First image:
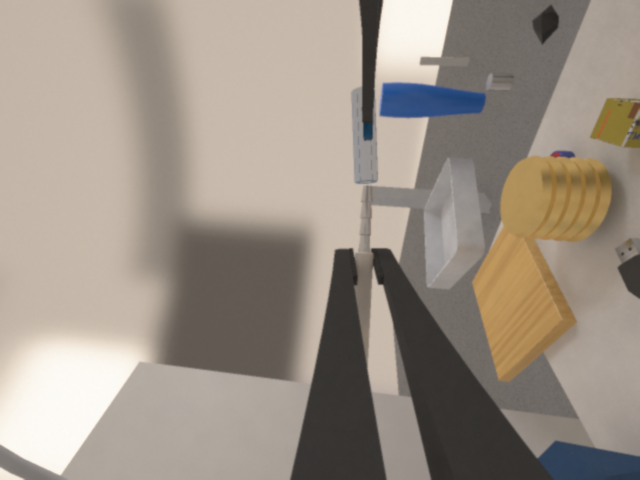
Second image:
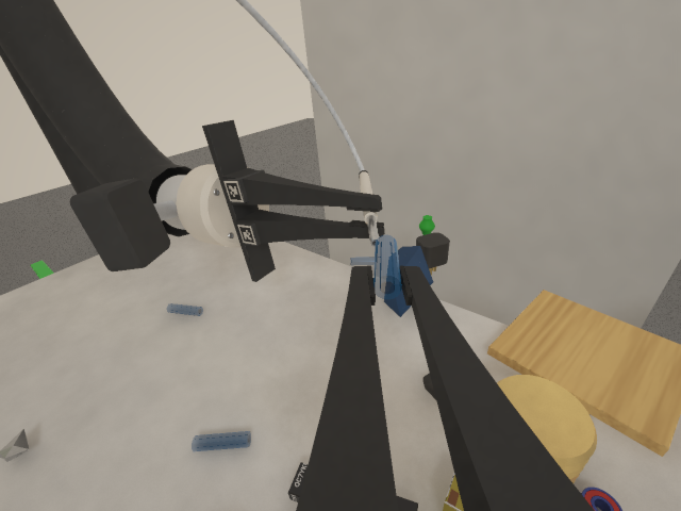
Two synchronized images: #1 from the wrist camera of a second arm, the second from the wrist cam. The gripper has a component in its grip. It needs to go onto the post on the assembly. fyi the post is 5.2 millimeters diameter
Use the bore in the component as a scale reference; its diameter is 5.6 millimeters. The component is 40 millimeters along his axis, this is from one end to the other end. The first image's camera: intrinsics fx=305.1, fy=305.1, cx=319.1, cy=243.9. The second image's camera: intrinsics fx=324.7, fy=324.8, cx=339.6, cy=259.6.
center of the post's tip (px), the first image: (367, 186)
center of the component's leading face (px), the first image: (366, 182)
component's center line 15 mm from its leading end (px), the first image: (365, 148)
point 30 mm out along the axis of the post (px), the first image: (371, 119)
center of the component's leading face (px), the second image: (386, 244)
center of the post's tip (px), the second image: (375, 243)
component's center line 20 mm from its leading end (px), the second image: (386, 263)
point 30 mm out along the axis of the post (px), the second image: (380, 277)
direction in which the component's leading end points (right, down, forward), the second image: [0.11, -0.44, 0.89]
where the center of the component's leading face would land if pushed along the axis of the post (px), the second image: (385, 241)
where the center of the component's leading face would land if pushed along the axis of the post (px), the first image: (365, 189)
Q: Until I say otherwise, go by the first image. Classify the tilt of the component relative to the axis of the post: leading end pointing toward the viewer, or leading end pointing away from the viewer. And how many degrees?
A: 6° away
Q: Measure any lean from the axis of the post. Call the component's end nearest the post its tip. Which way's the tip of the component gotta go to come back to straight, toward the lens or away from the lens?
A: Toward
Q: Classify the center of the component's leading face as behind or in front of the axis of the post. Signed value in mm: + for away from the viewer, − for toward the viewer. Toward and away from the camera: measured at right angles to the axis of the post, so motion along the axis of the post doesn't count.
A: 5
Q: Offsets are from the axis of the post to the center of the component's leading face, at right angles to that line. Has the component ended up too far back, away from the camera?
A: Yes
